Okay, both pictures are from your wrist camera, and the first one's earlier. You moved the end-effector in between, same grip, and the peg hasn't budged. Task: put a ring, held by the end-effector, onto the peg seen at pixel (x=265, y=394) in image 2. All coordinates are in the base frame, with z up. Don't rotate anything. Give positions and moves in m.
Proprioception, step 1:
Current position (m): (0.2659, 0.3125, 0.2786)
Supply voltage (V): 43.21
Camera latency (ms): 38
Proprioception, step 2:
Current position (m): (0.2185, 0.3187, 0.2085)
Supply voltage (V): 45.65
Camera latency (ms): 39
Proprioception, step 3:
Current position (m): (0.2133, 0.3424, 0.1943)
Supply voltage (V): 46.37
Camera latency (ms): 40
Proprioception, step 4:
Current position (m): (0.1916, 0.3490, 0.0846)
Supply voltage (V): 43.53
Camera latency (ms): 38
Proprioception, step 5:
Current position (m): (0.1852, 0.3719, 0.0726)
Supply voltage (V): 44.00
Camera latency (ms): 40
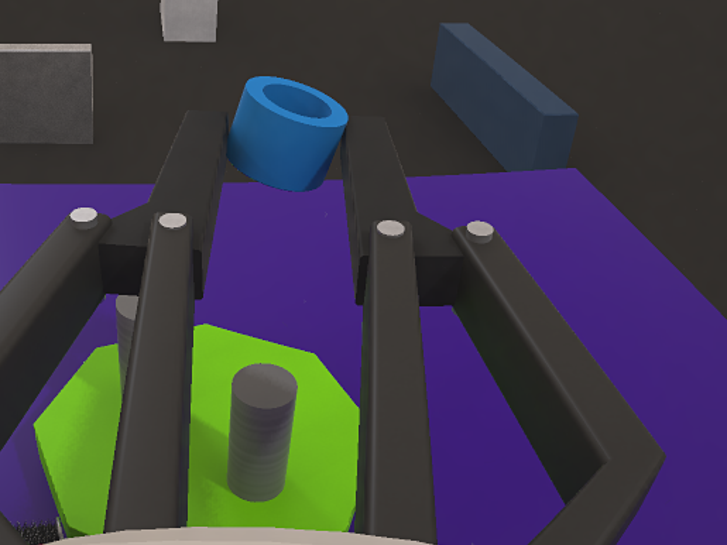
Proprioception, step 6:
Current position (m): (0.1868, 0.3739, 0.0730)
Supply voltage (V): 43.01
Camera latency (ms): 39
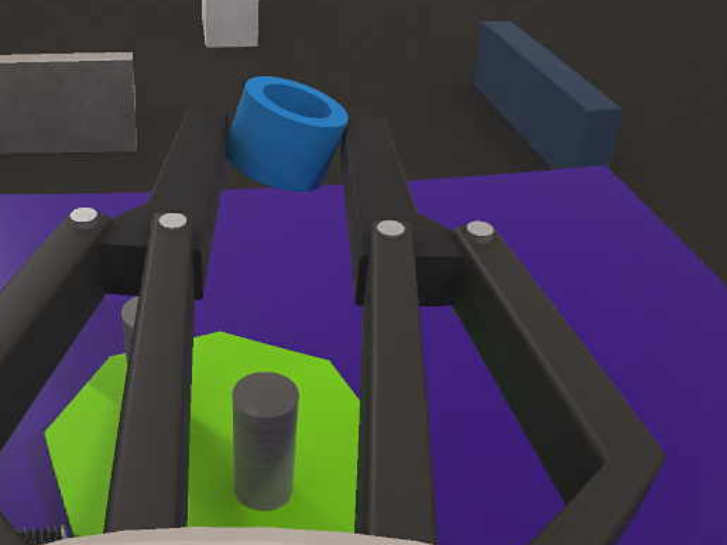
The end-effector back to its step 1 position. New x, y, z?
(0.2659, 0.3125, 0.2786)
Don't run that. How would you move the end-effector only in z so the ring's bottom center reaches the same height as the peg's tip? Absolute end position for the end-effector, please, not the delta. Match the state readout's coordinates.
(0.1868, 0.3739, 0.0261)
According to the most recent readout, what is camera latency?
39 ms
